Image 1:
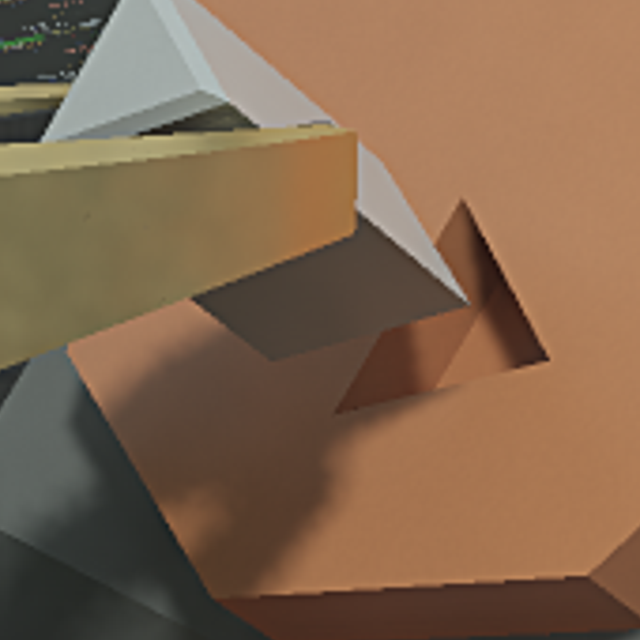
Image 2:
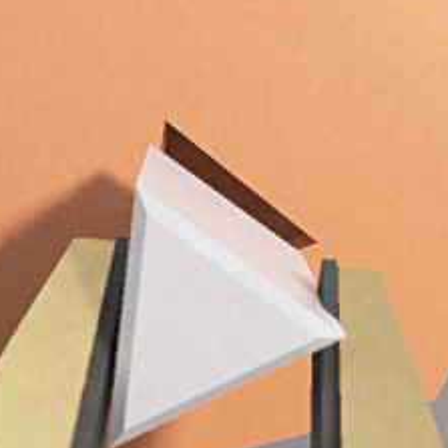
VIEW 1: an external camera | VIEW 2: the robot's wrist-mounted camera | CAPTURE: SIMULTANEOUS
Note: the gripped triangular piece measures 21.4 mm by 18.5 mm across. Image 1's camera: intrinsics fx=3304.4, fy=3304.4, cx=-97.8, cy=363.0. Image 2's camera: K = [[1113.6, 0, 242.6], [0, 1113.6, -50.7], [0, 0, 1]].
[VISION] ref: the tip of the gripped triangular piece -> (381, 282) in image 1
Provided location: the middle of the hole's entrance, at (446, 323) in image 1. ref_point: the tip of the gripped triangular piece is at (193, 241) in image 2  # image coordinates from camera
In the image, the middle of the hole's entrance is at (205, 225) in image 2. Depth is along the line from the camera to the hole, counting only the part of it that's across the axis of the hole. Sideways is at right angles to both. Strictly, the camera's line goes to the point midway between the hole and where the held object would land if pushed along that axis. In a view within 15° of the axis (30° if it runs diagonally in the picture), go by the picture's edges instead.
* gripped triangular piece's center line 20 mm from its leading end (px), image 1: (253, 176)
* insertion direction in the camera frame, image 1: [0.67, 0.46, 0.58]
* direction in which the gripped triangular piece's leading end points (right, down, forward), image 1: [0.65, 0.45, 0.62]
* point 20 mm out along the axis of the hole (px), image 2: (199, 255)
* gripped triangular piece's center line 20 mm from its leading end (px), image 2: (195, 277)
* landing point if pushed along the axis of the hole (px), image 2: (196, 229)
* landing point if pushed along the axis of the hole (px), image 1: (435, 326)
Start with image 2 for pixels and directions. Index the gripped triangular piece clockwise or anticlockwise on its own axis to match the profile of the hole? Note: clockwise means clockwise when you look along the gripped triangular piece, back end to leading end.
clockwise
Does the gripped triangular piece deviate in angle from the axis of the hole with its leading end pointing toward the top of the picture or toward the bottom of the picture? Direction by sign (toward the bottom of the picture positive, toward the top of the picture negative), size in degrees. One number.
-1
